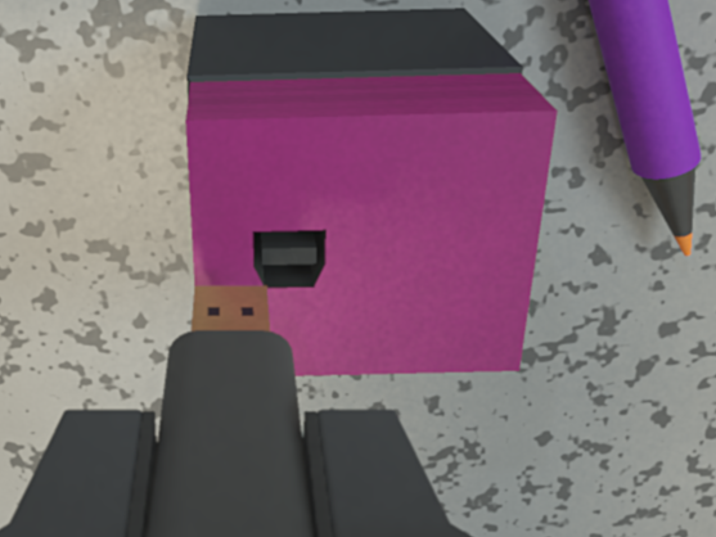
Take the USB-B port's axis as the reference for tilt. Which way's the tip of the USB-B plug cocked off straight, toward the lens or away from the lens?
Away
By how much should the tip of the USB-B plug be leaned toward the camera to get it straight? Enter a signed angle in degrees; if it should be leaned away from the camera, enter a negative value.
3°
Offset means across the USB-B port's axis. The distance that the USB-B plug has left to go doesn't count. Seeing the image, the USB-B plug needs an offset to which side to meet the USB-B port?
The right
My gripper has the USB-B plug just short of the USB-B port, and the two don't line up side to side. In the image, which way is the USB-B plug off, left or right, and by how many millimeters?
Left, 7.1 mm
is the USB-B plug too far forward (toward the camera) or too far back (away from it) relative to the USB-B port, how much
too far back, 2.6 mm
